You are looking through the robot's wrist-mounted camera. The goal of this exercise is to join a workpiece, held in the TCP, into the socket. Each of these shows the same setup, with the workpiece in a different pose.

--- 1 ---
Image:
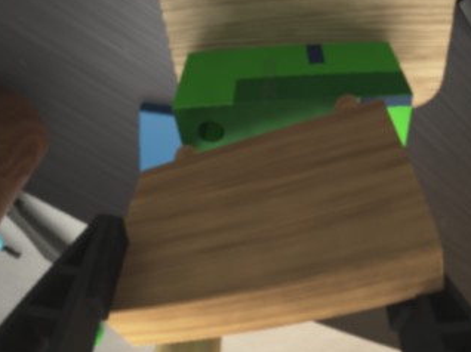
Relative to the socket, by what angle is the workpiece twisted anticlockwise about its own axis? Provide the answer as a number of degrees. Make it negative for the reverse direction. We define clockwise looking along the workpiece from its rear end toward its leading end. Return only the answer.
16

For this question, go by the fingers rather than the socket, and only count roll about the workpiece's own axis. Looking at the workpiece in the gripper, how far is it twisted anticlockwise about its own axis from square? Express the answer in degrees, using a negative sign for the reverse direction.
23

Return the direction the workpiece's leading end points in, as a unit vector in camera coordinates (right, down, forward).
[0.03, -0.61, 0.79]

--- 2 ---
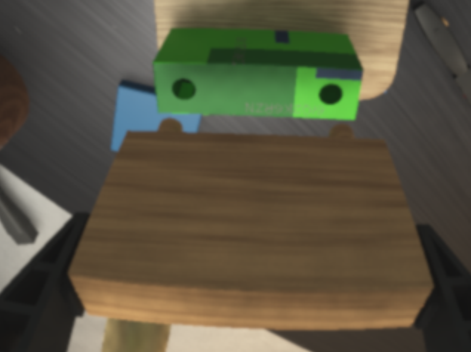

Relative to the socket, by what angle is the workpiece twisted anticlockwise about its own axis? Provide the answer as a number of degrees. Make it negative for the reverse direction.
0

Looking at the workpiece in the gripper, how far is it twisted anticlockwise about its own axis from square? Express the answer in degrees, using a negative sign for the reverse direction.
0

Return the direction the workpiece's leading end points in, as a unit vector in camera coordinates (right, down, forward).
[0.03, -0.61, 0.79]
